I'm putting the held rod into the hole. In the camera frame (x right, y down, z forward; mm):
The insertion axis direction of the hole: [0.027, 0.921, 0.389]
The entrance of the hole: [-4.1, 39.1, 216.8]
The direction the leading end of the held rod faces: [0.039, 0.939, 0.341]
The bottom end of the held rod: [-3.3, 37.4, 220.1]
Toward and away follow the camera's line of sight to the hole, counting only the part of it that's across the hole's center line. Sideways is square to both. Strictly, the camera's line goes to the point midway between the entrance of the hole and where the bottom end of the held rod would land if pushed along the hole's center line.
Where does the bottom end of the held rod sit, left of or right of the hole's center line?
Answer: right
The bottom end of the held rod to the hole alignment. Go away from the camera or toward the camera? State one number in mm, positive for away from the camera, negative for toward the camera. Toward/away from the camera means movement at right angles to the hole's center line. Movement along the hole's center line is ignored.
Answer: -4
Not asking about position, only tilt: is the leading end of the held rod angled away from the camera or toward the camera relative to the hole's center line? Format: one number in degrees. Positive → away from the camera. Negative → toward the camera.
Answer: -3
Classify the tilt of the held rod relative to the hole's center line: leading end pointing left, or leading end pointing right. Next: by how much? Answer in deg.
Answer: right, 1°
